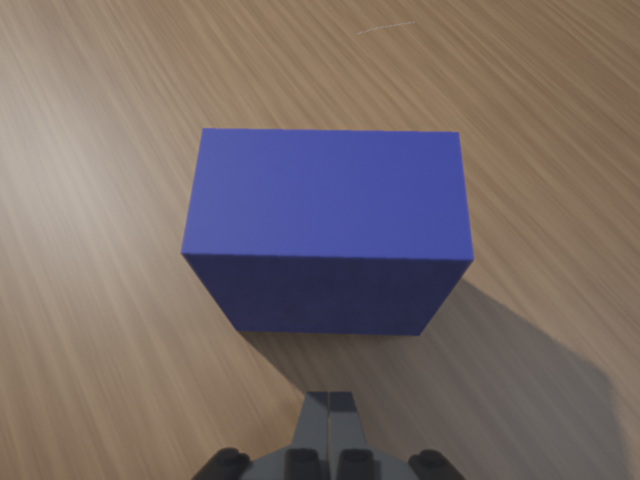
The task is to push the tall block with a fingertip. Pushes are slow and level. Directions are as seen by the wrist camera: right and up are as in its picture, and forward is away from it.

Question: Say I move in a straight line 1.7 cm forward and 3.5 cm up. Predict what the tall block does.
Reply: It slides along with almost no turn.
